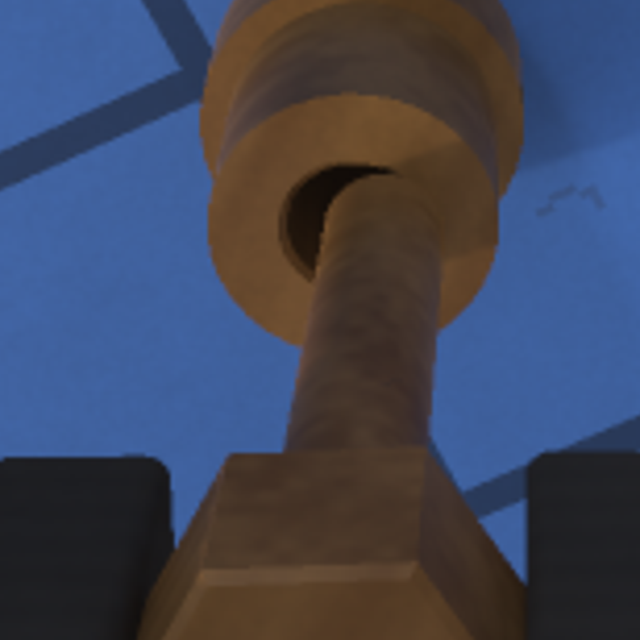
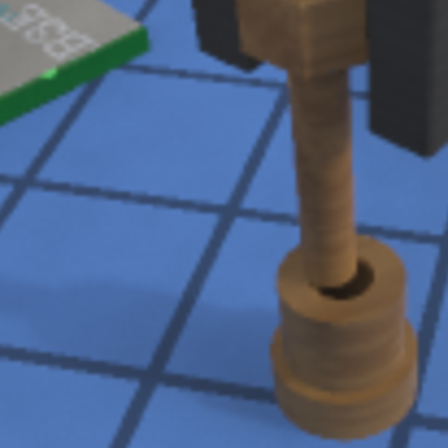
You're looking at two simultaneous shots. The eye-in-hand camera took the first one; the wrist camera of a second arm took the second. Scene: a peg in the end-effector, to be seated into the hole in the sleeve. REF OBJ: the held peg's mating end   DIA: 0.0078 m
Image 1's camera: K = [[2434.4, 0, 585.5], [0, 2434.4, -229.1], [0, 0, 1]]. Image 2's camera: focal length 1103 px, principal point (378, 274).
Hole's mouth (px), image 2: (341, 276)
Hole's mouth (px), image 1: (353, 227)
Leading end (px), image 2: (329, 267)
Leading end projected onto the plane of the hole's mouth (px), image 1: (385, 225)
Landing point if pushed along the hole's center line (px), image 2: (329, 270)
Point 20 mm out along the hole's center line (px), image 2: (336, 168)
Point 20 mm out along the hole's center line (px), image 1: (338, 393)
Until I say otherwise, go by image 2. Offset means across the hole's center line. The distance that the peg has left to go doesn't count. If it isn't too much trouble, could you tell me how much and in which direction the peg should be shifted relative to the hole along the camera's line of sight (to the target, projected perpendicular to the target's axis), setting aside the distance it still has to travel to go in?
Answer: 1.3 mm toward the camera
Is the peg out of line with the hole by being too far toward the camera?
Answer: No
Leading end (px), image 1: (385, 229)
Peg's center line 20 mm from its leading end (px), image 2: (323, 163)
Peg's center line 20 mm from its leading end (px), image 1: (364, 385)
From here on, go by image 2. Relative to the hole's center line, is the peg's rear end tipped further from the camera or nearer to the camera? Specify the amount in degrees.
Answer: Nearer, 2°
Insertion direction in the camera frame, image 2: [0.01, 0.72, 0.70]
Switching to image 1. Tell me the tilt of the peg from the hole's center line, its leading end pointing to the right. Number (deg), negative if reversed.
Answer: 2
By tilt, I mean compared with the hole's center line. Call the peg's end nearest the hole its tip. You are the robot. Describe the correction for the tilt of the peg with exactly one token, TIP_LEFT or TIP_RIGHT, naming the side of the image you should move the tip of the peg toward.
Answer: TIP_LEFT
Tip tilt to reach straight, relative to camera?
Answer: 2° toward the camera.
